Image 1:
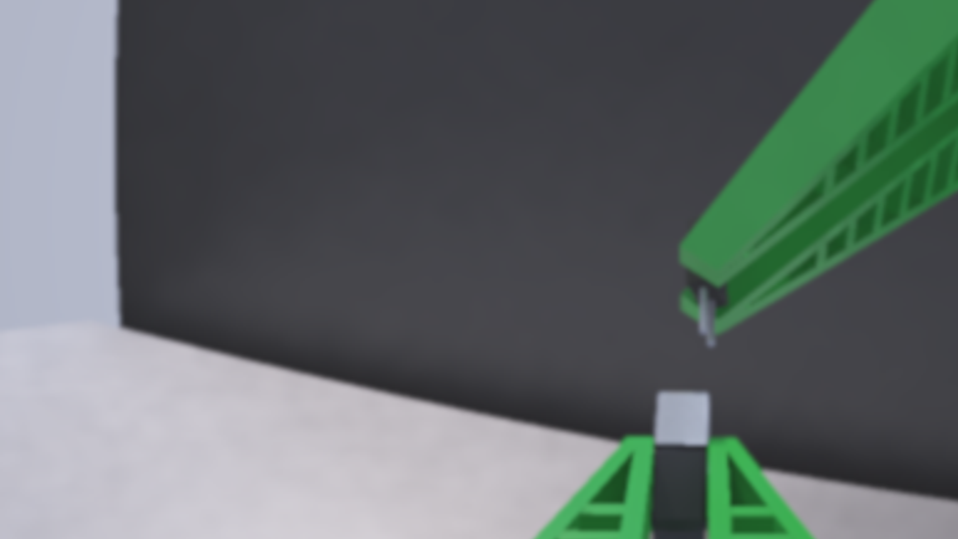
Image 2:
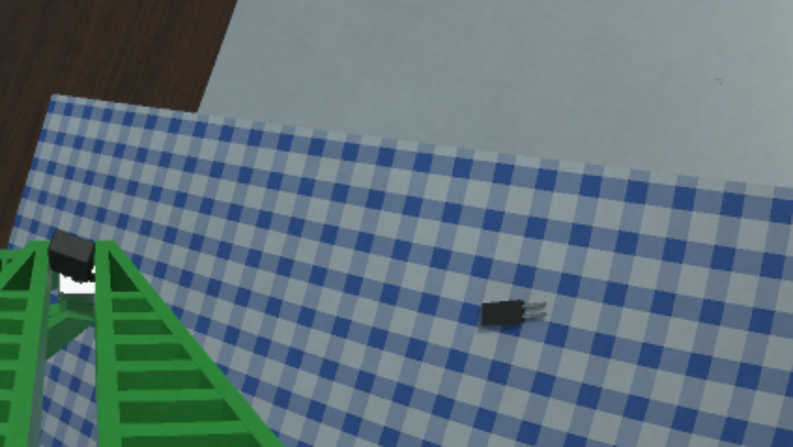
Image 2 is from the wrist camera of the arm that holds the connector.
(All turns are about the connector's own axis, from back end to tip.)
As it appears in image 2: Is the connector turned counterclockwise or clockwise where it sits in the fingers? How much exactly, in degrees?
Clockwise, 20.3 degrees
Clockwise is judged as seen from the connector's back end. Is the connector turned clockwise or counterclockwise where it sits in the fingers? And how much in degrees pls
Clockwise, 20.3 degrees
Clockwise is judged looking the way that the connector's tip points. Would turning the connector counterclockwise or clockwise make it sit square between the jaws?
Counterclockwise
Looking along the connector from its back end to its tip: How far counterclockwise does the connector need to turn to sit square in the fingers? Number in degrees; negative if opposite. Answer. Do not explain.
+20.3
